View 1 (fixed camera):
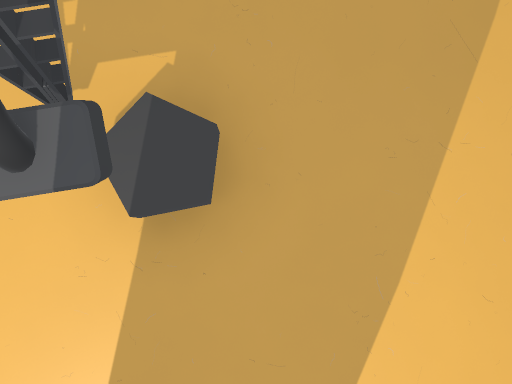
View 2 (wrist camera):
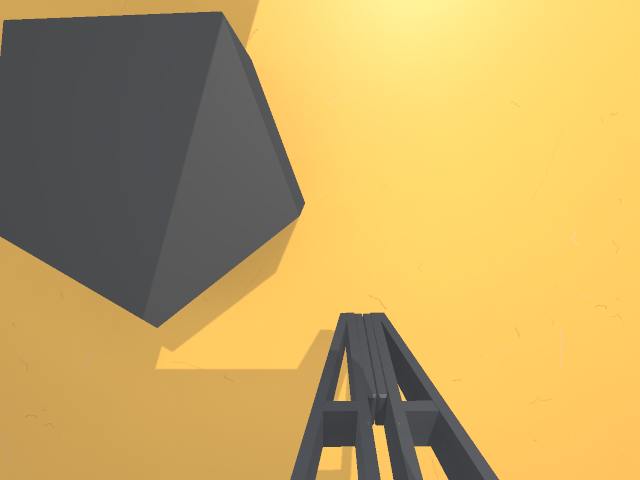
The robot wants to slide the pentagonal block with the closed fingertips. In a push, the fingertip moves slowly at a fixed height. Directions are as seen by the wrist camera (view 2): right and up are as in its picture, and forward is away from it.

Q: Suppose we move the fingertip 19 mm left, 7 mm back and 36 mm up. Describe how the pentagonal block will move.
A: It slides, and turns counterclockwise by about 20° (seen from above).
